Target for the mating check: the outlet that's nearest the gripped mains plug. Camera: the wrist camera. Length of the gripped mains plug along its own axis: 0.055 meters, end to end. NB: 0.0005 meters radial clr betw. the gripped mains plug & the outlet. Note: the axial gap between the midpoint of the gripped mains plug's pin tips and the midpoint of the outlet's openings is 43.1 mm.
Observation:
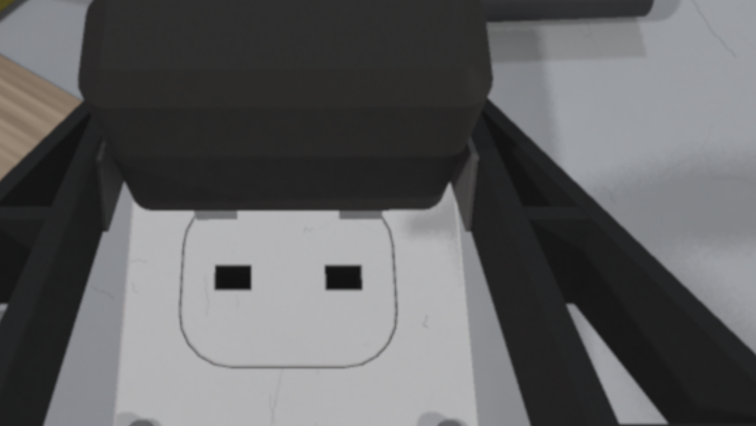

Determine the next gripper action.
It's lined up and straight, so slide it straight in.

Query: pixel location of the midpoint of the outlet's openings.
[288, 277]

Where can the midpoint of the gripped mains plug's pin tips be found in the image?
[288, 208]

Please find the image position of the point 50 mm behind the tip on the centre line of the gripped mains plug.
[285, 54]

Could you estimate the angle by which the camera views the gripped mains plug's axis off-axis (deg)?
18°

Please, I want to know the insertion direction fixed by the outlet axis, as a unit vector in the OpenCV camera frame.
[0.00, 0.46, 0.89]

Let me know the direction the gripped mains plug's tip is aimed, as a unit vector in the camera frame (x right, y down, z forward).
[0.01, 0.46, 0.89]

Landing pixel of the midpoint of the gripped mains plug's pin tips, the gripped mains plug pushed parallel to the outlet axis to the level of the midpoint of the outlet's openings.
[288, 277]

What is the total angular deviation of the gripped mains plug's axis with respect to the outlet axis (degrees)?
0°
